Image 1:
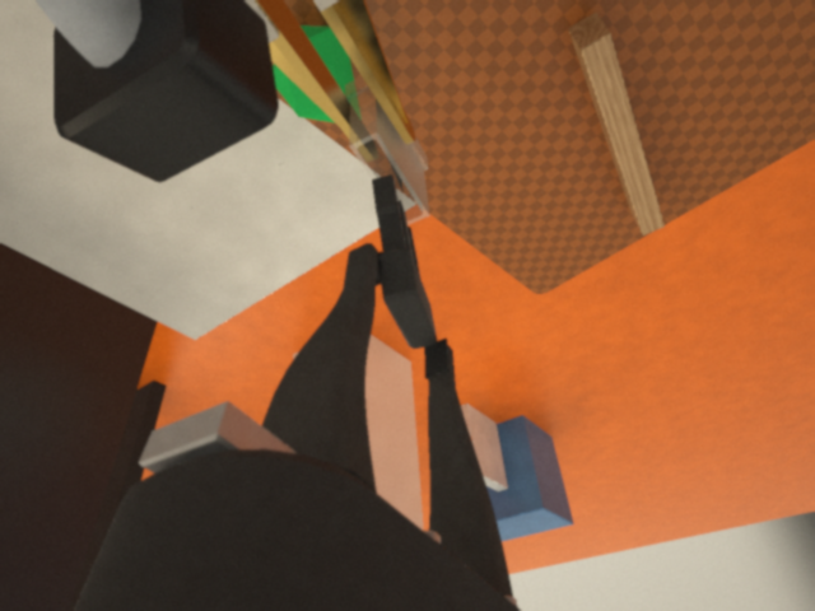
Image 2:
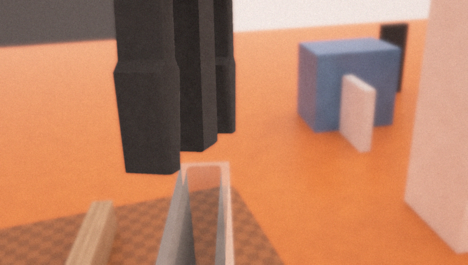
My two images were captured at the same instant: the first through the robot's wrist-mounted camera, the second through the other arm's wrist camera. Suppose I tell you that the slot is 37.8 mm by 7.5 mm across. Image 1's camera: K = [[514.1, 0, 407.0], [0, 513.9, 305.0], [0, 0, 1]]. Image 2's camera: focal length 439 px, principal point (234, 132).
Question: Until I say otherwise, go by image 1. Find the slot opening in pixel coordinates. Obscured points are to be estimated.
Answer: (392, 183)
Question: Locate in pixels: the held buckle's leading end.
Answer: (393, 207)
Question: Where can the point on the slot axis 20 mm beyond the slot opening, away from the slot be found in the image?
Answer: (394, 220)
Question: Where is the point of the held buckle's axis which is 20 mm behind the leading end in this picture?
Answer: (401, 256)
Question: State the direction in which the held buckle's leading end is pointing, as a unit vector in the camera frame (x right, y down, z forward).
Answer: [-0.15, -0.88, 0.45]
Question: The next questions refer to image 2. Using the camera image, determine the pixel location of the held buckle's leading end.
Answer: (191, 147)
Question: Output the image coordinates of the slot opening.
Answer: (197, 215)
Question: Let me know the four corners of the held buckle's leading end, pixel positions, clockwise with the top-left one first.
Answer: (123, 173), (204, 130), (236, 130), (171, 175)
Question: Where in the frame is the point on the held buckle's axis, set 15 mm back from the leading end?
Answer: (187, 56)
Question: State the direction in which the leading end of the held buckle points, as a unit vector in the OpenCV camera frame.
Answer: [0.03, 0.98, 0.18]
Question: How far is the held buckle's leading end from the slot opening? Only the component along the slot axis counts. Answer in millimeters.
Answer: 13 mm
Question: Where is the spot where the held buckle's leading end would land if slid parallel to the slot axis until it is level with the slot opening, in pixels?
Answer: (197, 215)
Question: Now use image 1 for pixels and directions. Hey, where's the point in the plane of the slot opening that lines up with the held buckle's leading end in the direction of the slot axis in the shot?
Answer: (391, 183)
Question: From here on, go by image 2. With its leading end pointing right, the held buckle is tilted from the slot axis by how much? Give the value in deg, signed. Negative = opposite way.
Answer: -2.5
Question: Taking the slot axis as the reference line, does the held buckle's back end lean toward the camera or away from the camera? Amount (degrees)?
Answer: 13.4 deg away
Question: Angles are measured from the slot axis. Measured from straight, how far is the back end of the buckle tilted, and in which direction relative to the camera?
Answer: 13.4°, away from the camera
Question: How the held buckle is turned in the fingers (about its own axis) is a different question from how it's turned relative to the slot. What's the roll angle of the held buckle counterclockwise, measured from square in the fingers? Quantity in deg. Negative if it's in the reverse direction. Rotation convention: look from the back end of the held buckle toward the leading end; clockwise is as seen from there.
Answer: -17.3
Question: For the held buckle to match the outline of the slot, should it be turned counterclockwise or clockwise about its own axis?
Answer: Counterclockwise
